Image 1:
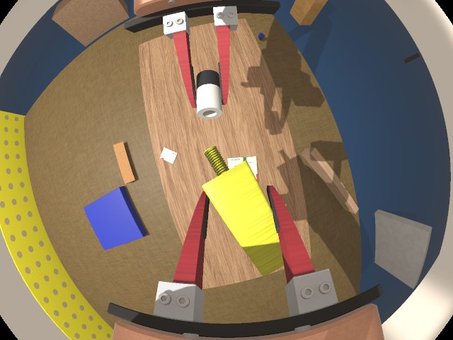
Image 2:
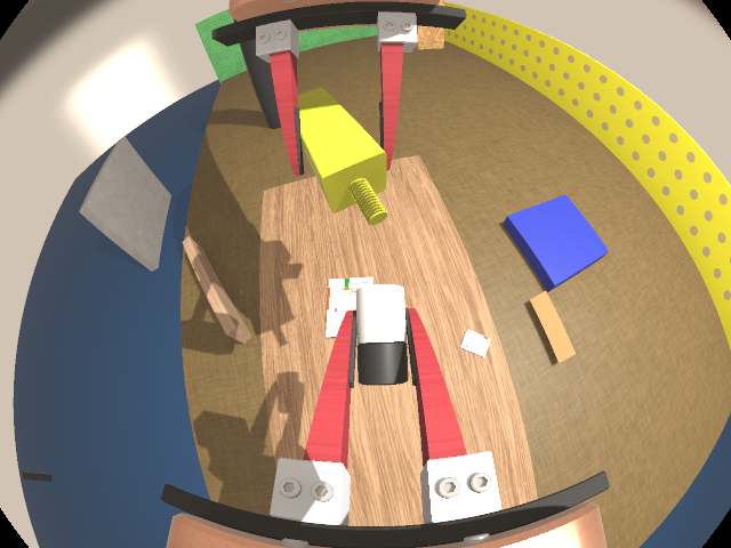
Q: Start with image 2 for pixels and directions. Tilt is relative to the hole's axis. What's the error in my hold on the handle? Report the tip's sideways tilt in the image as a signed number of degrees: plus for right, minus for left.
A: 25°

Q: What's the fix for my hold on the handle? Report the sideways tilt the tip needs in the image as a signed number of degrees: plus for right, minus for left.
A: -25°

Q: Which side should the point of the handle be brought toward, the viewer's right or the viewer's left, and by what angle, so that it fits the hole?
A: The viewer's left, 25°

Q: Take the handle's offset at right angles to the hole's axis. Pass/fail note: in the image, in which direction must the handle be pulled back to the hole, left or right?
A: Left

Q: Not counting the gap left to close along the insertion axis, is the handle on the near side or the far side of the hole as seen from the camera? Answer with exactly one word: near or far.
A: near

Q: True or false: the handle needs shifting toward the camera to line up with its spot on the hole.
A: False
